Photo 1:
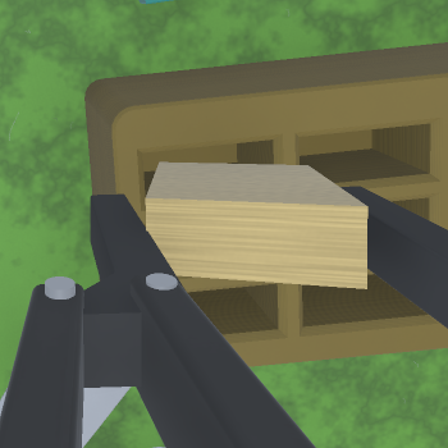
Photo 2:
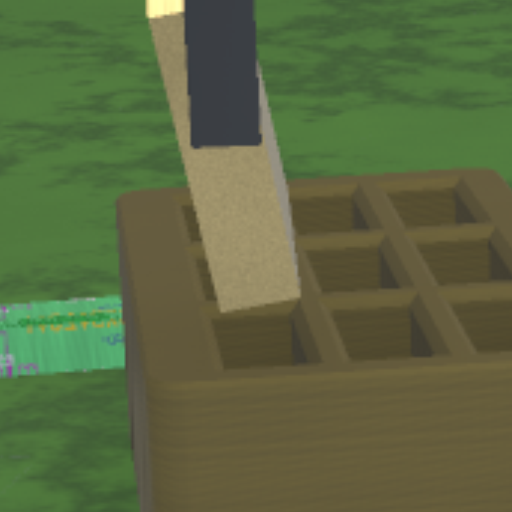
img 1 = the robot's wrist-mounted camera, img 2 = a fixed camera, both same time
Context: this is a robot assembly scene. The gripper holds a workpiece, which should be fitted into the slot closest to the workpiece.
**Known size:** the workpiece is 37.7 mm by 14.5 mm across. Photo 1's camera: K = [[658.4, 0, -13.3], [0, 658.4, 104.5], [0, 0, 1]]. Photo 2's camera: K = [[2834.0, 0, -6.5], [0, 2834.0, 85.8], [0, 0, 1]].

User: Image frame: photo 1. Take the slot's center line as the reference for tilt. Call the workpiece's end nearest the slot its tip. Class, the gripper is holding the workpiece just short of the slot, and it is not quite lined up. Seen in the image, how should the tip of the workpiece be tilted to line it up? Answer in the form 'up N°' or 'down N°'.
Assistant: up 8.2°
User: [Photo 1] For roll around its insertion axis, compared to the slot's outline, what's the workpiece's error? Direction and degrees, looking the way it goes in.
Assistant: Clockwise 4.1°
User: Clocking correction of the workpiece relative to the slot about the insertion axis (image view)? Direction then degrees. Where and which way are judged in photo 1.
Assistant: CCW 4.1 deg
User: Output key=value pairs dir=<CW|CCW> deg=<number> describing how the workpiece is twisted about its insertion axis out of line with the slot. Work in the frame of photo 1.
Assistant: dir=CW deg=4.1
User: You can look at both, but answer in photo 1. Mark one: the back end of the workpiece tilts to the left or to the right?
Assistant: left
